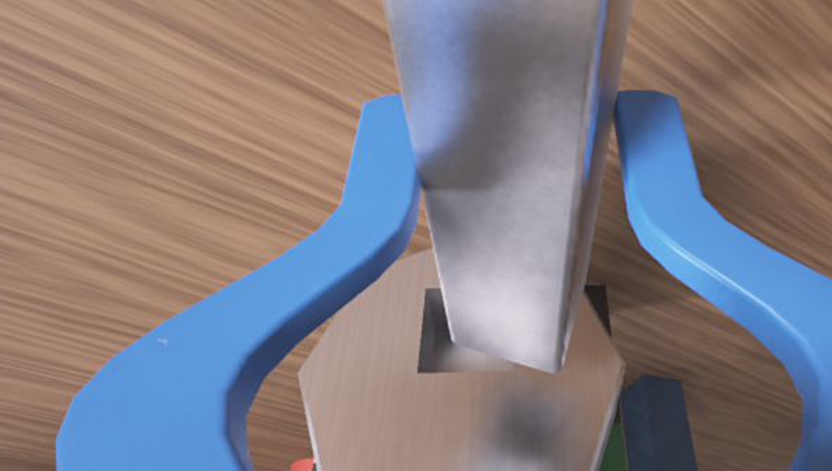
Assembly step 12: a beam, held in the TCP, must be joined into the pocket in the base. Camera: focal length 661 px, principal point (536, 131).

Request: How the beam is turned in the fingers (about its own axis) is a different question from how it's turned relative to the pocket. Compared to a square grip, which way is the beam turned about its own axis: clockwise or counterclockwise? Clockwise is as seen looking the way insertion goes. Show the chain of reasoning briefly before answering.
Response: Across its leading end, its midline runs from (468, 291) to (574, 321)
Square in the fingers, that would run from (465, 307) to (576, 305)
So it's rolled about 18° clockwise
Answer: clockwise
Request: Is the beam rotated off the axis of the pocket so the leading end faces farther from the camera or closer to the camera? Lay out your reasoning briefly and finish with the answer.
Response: Leading end at (521, 306)
50 mm back along its center line: (521, 130)
If it were straight, that would be at (515, 103)
The difference has a component of 26.1 px closer to the camera
At about 5.65 px/mm, that's 26.1 / 5.65 = 4.6 mm
Its back end leans asin(4.6 / 50) = 5° that way, so its leading end points farther from the camera
Answer: farther
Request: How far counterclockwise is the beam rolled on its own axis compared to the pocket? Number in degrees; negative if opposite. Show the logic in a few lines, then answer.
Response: Across its leading end, its midline runs from (468, 291) to (574, 321)
Matched to the pocket, that would run from (465, 307) to (576, 305)
So it's rolled about 18° clockwise
Answer: -18
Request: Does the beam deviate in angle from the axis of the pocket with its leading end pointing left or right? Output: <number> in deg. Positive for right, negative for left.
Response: 0
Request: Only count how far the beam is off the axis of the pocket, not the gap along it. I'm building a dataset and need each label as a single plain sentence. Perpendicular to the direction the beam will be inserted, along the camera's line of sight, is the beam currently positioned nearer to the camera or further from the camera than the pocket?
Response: It is positioned nearer to the camera.
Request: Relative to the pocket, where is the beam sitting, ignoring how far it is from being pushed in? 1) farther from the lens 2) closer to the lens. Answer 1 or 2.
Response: 2
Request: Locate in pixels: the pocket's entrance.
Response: (467, 327)
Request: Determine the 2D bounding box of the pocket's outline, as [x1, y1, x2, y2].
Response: [416, 286, 513, 373]
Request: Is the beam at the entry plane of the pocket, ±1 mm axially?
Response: no
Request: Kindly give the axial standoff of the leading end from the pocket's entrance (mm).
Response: 29.4 mm
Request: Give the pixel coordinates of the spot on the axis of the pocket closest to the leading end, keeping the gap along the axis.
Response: (456, 252)
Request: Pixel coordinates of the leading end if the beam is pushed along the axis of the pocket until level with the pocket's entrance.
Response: (523, 377)
